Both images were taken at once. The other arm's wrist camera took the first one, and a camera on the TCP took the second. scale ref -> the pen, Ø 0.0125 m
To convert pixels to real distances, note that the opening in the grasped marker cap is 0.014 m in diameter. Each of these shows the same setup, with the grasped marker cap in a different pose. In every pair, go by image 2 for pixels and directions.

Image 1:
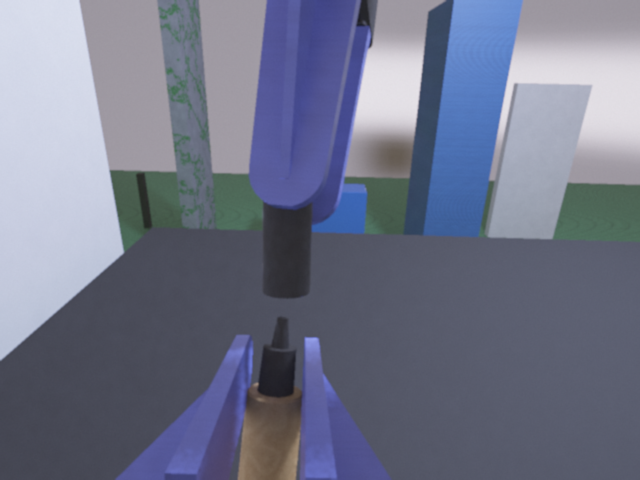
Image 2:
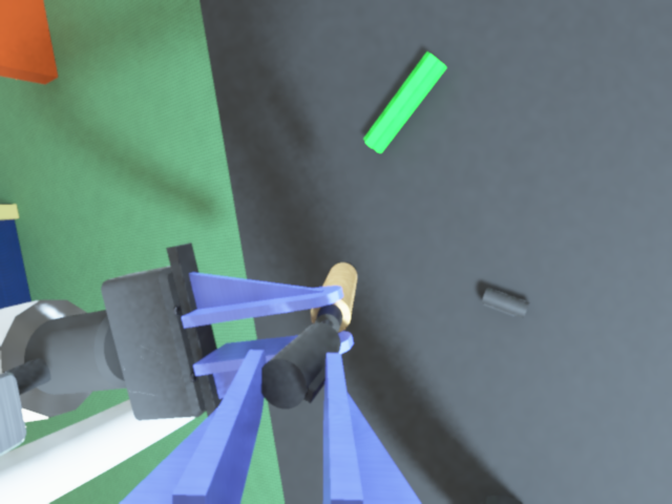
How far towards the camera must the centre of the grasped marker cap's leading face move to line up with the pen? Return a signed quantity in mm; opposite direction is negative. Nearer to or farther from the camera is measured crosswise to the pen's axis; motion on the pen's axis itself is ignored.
0.2

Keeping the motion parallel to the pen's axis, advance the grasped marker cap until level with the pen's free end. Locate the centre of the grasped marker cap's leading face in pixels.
[324, 334]

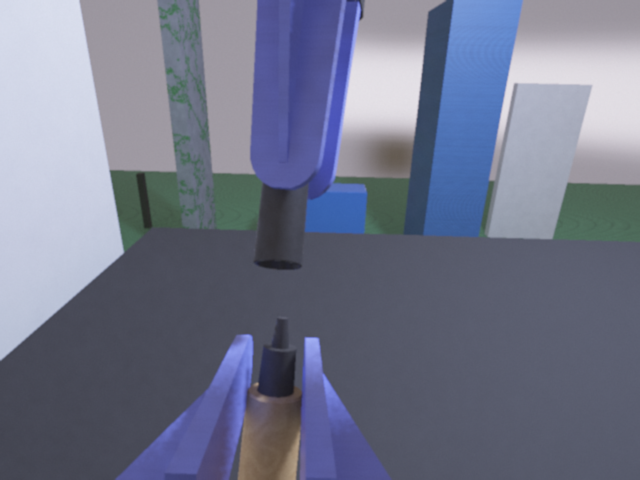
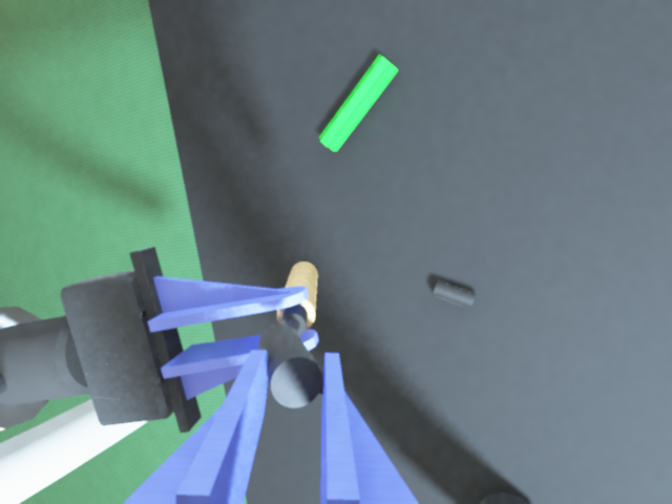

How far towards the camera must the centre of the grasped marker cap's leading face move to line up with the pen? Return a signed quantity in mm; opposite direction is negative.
-1.6

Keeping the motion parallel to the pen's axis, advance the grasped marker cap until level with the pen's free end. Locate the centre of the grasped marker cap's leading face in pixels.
[283, 327]
